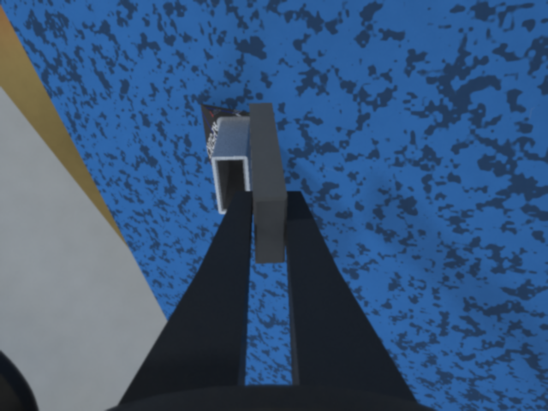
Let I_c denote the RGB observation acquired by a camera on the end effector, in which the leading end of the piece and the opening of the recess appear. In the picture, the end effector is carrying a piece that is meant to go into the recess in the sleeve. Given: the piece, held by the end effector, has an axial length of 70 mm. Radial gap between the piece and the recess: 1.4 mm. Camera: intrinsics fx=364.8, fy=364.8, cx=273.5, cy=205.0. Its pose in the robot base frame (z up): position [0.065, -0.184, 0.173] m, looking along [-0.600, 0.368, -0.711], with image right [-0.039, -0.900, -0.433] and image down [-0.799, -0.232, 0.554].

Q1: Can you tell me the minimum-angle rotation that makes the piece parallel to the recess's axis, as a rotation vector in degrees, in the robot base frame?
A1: [-3, 1, 0]

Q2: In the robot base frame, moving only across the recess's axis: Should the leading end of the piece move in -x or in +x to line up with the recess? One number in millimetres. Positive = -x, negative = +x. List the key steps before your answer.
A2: Move right ≈ -11.2 mm, along [-0.17, -0.88, -0.44]
Move away from the camera ≈ 33.0 mm, along [-0.99, 0.15, 0.07]
x: -11.2 × -0.17 + 33.0 × -0.99 = -30.8 mm
Answer: 30.8

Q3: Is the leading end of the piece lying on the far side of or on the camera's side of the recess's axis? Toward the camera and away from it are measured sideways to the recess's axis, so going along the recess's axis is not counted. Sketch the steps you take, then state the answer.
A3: Tip at [260, 131], recess at [232, 186]
Gap along the axis ≈ 0.5 mm
Pushed straight in, it lands at [261, 130]
Its miss has a component of 58.7 px towards the camera
Scale that way ≈ 1.78 px/mm
Offset = 58.7 / 1.78 = 33.0 mm
Answer: Camera's side

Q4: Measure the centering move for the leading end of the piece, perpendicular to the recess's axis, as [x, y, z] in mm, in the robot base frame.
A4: [-30.7, 15.0, 7.1]

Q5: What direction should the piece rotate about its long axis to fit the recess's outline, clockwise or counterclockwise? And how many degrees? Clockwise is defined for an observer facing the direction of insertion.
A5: 2 degrees counterclockwise

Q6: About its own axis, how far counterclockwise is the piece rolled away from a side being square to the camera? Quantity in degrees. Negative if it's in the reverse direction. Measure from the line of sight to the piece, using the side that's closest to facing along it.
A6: -4

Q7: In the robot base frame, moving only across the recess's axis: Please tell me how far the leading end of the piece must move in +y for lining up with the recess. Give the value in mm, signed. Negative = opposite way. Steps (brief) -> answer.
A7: Move right ≈ -11.2 mm, along [-0.17, -0.88, -0.44]
Move away from the camera ≈ 33.0 mm, along [-0.99, 0.15, 0.07]
y: -11.2 × -0.88 + 33.0 × 0.15 = 14.8 mm
Answer: 14.8

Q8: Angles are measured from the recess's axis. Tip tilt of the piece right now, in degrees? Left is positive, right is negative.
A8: +3°

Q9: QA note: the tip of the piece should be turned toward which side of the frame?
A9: Right

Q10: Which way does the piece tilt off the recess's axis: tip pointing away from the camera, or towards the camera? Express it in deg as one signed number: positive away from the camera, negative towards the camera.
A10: 0
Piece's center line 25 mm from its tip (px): [263, 159]
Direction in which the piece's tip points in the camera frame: [-0.07, -0.62, 0.78]
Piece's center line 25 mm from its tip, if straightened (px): [260, 158]
